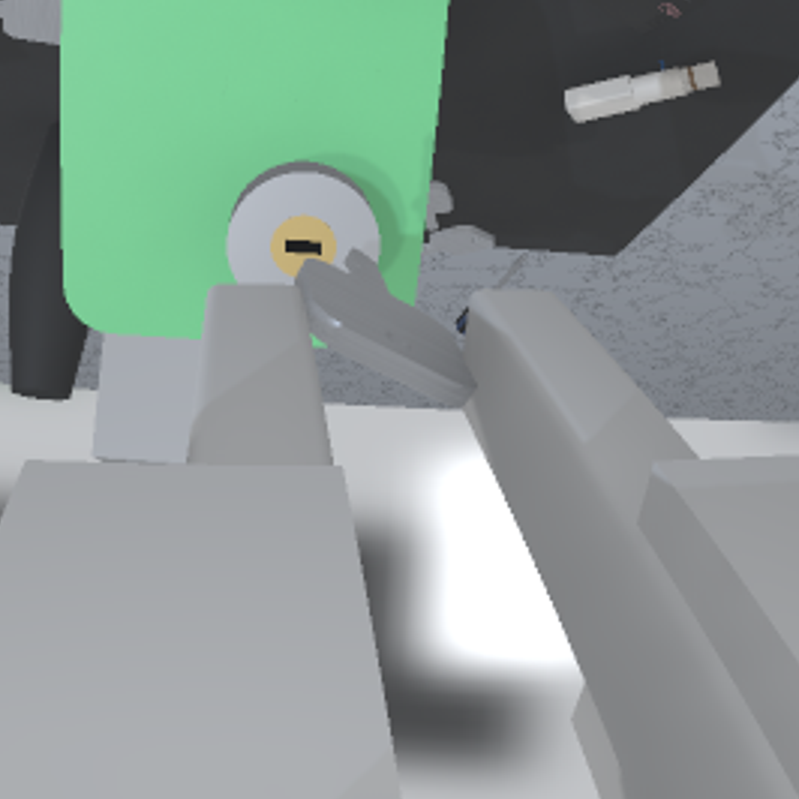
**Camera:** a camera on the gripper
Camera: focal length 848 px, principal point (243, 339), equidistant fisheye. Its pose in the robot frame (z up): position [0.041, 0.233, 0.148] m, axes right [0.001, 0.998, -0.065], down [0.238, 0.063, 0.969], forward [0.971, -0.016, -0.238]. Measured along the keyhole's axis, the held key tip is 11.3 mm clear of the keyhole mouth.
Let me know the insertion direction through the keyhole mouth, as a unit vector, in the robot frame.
[0.79, 0.00, -0.62]
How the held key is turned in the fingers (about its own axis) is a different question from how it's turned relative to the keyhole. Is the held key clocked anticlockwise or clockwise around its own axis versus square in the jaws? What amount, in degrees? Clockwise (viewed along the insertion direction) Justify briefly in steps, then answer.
Across its tip, its midline runs from (351, 260) to (357, 249)
Square in the fingers, that would run from (354, 261) to (354, 248)
So it's rolled about 26° clockwise
Final answer: clockwise, 26°
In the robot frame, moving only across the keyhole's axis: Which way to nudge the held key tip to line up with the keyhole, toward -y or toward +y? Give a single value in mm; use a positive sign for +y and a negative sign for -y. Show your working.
Move to the right ≈ -9.0 mm, along [-0.15, 0.97, -0.19]
Move further from the camera ≈ 0.7 mm, along [0.60, 0.24, 0.76]
y: -9.0 × 0.97 + 0.7 × 0.24 = -8.6 mm
Final answer: -8.6
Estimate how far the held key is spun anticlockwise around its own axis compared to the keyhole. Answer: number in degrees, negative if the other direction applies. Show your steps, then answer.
Across its tip, its midline runs from (351, 260) to (357, 249)
Matched to the keyhole, that would run from (353, 261) to (355, 248)
So it's rolled about 24° clockwise
Final answer: -24
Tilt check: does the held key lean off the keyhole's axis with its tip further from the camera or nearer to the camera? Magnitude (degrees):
further, 1°
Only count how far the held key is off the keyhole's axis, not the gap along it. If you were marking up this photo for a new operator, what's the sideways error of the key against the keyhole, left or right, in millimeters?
Right, 9.0 mm
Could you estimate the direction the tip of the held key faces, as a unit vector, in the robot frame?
[0.80, -0.04, -0.60]
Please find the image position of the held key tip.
(354, 255)
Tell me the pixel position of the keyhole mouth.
(303, 247)
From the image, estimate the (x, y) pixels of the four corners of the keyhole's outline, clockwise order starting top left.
(286, 239), (322, 241), (320, 254), (285, 252)
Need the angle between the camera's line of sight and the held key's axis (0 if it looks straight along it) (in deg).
19°
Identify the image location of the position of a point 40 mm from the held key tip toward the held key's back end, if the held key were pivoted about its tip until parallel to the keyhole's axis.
(378, 351)
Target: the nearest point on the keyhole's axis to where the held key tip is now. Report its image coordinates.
(305, 266)
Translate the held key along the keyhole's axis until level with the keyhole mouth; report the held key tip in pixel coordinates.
(349, 236)
